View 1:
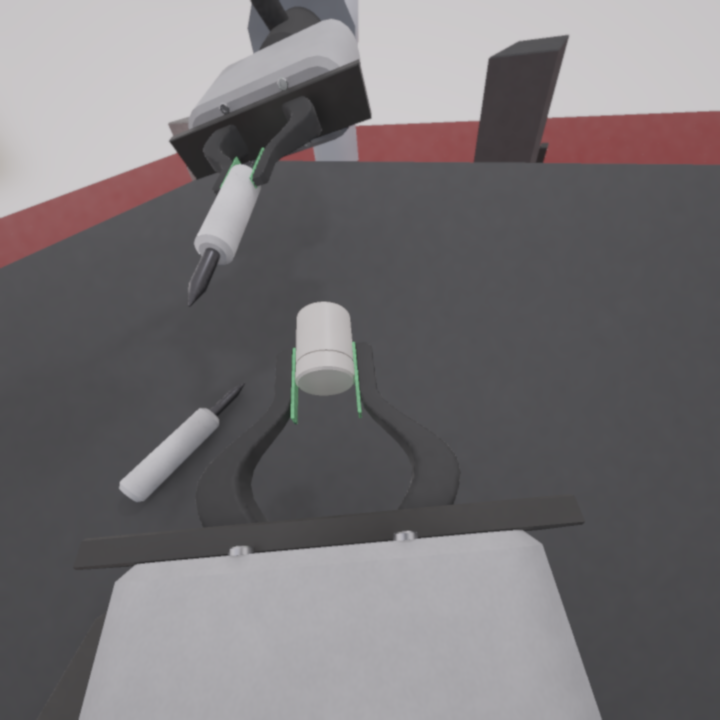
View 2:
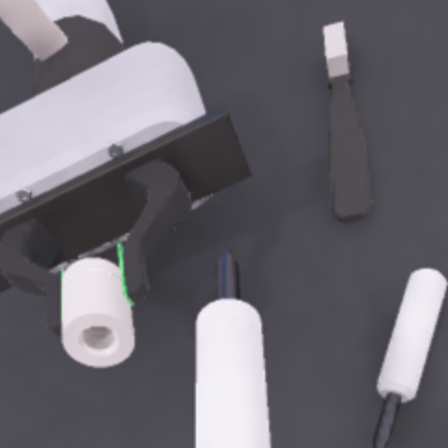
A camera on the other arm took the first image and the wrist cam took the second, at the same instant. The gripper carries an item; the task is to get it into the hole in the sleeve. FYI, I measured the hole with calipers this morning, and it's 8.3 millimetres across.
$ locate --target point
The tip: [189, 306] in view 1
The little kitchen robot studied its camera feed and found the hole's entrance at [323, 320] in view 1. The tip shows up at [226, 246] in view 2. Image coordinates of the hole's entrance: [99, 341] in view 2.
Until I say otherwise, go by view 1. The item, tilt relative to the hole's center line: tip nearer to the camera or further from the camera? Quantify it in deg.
Further, 3°
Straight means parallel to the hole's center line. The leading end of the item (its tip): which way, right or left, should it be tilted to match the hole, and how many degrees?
Right, 8°
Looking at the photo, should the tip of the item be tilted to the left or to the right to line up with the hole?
To the right.
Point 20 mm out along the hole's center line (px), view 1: [322, 280]
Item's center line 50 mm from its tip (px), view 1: [230, 213]
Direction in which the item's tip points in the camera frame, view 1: [-0.08, 0.86, -0.51]
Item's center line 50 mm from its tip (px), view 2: [231, 403]
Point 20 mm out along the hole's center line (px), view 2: [101, 393]
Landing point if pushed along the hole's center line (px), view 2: [225, 241]
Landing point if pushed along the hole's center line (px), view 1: [187, 311]
